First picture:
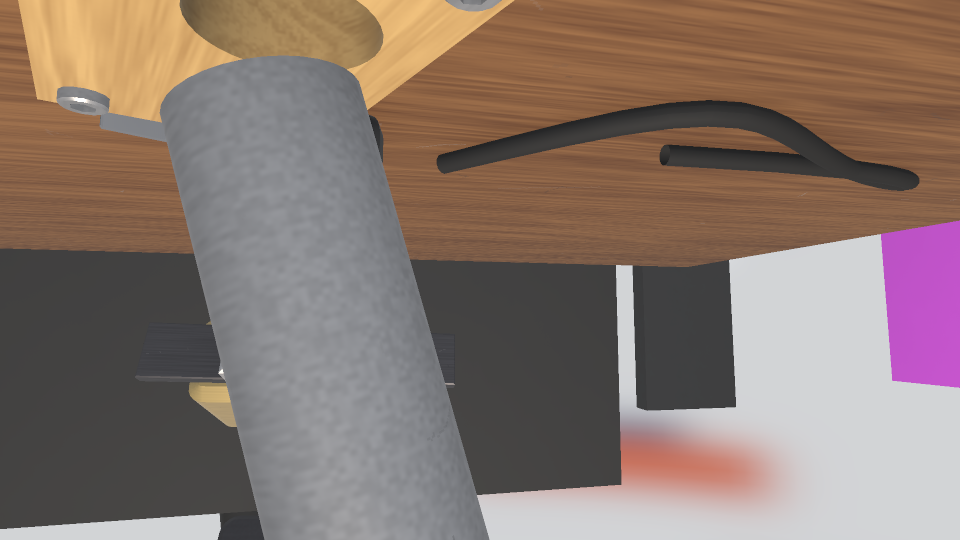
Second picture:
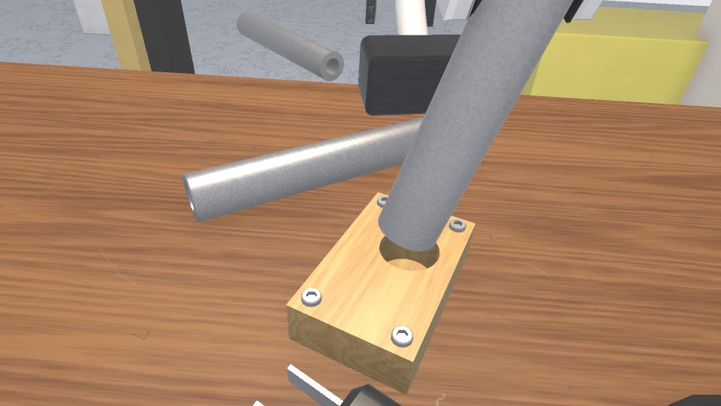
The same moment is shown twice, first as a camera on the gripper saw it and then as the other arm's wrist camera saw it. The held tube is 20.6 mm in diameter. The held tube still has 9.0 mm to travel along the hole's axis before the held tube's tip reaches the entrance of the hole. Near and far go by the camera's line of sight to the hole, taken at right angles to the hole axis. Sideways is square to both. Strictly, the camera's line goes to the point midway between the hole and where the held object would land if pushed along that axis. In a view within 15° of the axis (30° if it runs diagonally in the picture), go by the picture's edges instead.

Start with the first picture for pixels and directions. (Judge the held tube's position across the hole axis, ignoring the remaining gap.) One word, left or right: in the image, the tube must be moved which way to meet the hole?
right
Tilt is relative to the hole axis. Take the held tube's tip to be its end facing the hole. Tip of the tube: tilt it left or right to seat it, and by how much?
Right by 15.5°
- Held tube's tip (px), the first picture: (267, 107)
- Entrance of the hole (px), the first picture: (287, 29)
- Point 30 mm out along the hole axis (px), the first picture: (276, 301)
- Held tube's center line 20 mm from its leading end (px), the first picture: (314, 284)
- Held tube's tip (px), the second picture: (407, 229)
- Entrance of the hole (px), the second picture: (409, 249)
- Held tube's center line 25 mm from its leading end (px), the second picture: (438, 167)
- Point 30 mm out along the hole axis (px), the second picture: (420, 176)
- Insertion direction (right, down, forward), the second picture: [-0.04, 0.80, 0.60]
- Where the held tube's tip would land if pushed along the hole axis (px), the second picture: (404, 249)
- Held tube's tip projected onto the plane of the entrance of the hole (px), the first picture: (270, 29)
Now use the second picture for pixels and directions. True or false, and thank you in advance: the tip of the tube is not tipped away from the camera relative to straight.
True
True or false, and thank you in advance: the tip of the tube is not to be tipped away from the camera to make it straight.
False
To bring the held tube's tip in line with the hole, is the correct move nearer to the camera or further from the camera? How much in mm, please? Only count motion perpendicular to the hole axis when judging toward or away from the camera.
0.6 mm further
